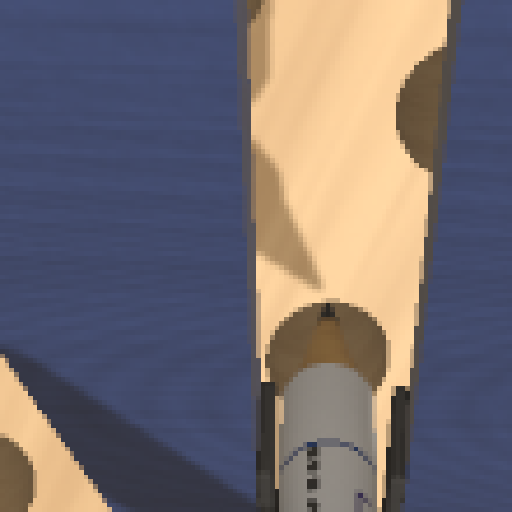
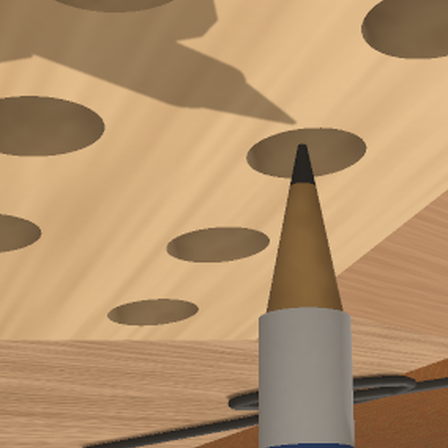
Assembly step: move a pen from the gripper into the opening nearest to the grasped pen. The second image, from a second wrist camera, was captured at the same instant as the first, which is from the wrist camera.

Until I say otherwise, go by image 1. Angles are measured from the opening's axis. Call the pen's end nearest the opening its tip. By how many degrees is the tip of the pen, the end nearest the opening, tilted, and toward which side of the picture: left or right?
6° to the right
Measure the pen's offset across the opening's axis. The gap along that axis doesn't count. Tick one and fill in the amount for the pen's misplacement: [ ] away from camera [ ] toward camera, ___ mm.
Toward camera, 5.7 mm
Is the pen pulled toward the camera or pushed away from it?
pulled
